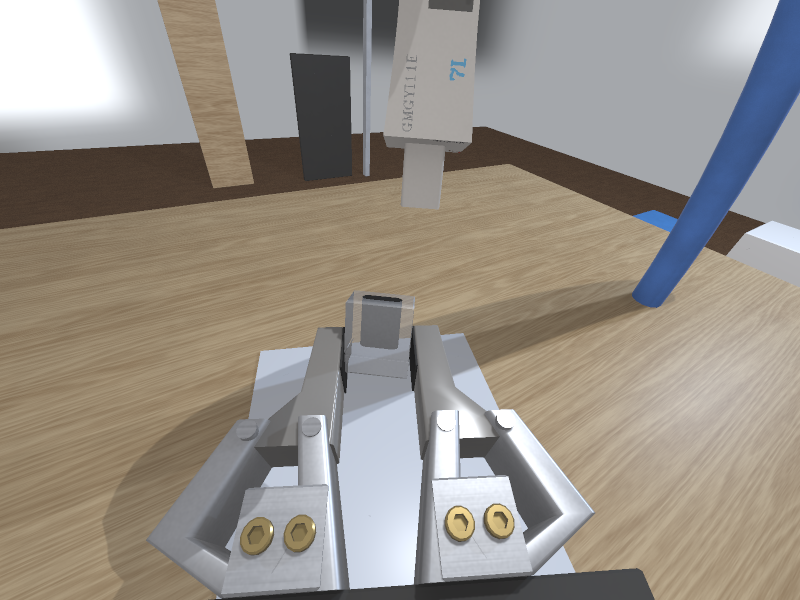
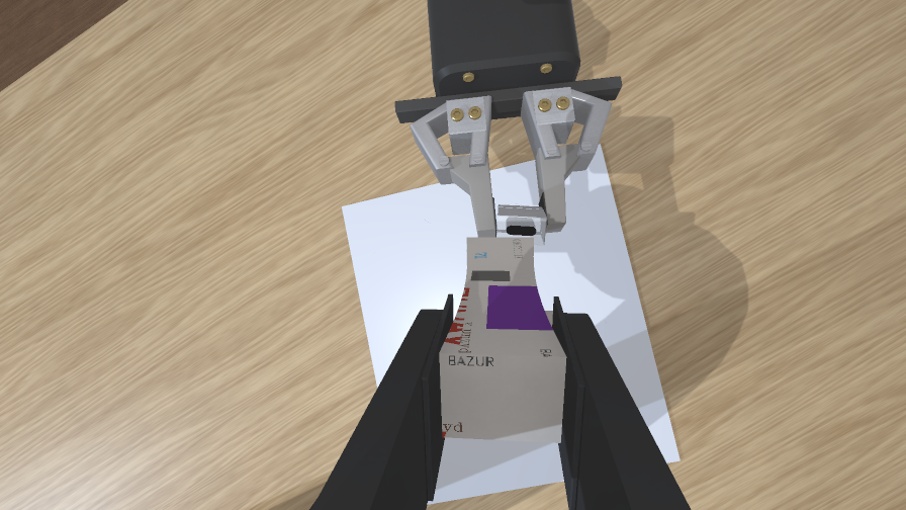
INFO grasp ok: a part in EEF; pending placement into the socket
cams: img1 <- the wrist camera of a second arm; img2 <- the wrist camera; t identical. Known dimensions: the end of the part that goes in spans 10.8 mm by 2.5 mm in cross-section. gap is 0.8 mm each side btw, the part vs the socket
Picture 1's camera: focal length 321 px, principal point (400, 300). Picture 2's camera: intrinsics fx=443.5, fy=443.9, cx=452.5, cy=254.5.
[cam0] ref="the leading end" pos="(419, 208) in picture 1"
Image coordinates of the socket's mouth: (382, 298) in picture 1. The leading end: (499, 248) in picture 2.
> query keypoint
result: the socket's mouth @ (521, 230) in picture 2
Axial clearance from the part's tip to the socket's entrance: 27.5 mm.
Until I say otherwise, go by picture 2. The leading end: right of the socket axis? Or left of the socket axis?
Left
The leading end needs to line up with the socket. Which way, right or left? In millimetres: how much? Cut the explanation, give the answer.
Right, 9 mm
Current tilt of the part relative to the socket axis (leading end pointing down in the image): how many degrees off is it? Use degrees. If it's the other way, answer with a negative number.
-1
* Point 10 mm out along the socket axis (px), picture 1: (384, 266)
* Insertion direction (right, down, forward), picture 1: [-0.08, 0.94, 0.32]
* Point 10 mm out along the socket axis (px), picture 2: (522, 237)
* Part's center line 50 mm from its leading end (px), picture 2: (500, 309)
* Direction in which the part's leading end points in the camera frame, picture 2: [0.10, -0.32, 0.94]
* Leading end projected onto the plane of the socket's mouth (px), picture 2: (500, 229)
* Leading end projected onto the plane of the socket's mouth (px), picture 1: (410, 301)
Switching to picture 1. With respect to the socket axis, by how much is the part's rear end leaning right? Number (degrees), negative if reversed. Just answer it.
-1
